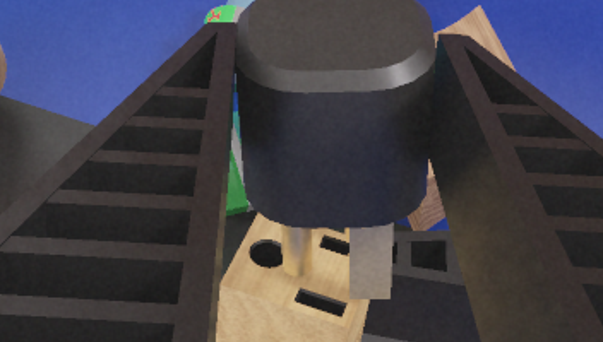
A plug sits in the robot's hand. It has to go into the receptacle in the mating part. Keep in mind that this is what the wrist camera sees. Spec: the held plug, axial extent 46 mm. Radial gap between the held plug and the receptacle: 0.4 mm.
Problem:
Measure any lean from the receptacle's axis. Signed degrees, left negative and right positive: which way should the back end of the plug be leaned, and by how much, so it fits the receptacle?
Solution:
+7°

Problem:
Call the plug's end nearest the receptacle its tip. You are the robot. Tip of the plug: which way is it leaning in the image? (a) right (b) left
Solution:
a

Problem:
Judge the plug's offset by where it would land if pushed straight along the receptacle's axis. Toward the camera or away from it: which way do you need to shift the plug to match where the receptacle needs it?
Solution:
Away

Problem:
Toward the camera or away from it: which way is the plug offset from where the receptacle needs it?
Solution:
Toward

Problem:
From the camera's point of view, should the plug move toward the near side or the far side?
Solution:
Toward the far side.

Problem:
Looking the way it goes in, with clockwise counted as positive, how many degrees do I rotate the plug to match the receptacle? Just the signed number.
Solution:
+19

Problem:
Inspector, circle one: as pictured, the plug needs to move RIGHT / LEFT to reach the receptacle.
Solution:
Left

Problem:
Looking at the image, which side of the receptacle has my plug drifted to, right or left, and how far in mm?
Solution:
Right, 5 mm
